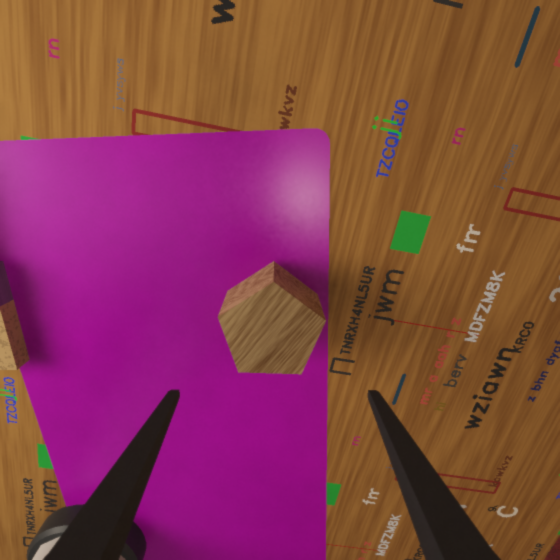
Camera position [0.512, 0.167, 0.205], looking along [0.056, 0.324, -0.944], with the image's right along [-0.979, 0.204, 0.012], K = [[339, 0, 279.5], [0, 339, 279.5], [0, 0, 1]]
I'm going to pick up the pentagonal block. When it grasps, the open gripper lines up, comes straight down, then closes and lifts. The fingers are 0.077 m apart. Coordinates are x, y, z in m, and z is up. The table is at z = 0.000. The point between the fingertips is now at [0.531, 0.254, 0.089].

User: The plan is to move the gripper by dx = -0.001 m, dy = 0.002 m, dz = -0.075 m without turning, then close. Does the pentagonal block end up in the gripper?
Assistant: Yes.
